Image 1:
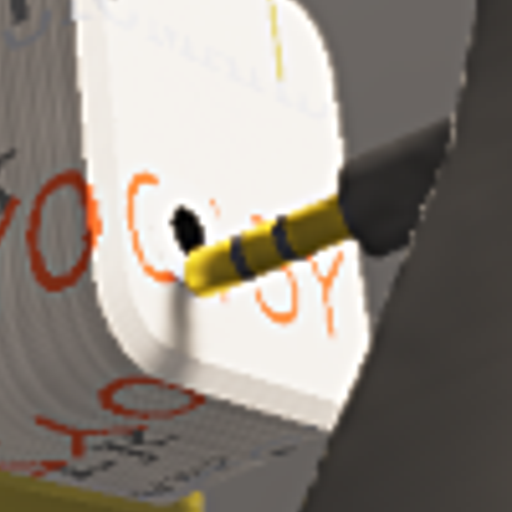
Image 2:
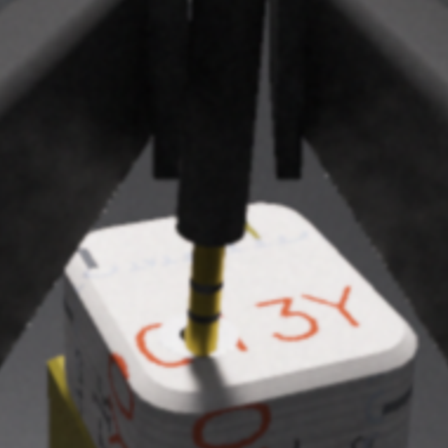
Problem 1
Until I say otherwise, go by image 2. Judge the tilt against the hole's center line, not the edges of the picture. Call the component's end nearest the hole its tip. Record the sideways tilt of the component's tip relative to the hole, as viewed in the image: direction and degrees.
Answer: Left, 2°
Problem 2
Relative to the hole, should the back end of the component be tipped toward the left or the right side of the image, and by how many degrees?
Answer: Toward the left side, 2 degrees
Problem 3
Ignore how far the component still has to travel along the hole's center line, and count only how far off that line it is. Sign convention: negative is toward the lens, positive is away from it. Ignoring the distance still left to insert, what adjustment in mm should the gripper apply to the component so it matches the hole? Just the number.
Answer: 4.4
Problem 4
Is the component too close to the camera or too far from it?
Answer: Too close
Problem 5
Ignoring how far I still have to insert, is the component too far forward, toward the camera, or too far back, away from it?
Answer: It's too far forward.
